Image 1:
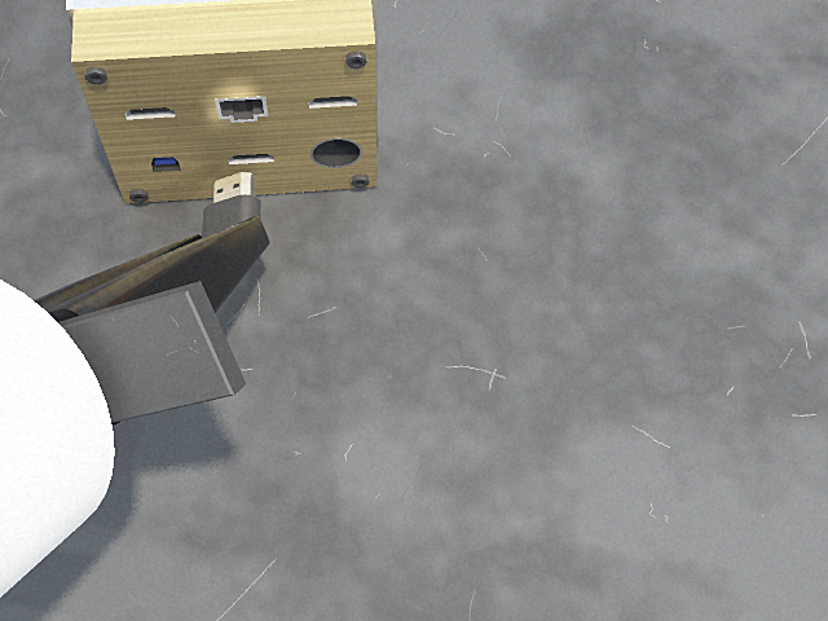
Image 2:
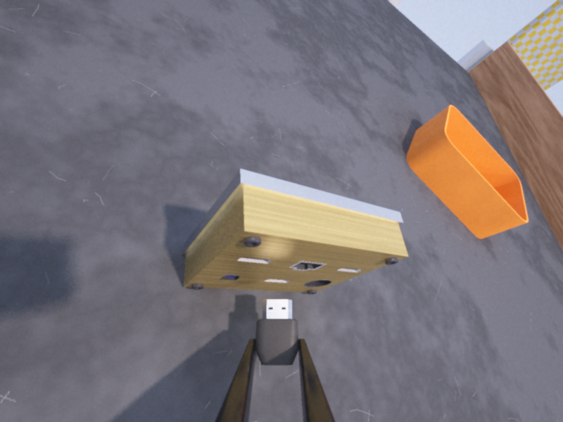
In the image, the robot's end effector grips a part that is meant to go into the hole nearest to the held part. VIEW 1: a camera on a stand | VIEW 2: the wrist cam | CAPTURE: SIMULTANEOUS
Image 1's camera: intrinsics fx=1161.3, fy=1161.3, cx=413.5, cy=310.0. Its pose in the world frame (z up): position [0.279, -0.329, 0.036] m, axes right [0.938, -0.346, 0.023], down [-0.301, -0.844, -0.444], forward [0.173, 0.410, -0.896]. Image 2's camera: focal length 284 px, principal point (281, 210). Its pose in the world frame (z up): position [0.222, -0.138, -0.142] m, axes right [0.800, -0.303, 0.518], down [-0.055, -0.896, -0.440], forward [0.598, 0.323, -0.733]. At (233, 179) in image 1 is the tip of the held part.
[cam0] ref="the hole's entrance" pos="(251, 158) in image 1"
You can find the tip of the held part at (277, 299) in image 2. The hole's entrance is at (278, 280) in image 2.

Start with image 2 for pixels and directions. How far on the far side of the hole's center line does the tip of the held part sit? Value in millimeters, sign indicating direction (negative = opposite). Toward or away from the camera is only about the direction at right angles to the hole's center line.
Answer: -8.0

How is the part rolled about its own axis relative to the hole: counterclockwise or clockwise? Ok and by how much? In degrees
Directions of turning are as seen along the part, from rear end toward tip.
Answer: Counterclockwise, 31°

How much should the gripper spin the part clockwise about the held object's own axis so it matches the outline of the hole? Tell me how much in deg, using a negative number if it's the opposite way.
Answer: 31
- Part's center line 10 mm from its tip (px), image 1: (232, 208)
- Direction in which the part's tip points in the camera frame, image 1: [-0.03, -0.92, 0.39]
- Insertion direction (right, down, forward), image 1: [-0.09, -0.89, 0.44]
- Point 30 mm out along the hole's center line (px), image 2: (283, 343)
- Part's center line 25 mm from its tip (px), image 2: (277, 358)
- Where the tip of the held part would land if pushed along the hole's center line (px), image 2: (275, 277)
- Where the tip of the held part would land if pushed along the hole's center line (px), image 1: (232, 148)

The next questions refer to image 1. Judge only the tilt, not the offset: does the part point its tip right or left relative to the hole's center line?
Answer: Right

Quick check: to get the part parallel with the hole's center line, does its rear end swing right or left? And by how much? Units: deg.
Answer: Right, 3°

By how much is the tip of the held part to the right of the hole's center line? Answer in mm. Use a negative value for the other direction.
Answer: -5.7

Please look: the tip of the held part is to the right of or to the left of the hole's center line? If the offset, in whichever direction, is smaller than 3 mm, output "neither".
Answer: Left

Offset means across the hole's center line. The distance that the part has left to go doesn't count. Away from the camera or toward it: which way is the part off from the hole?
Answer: toward
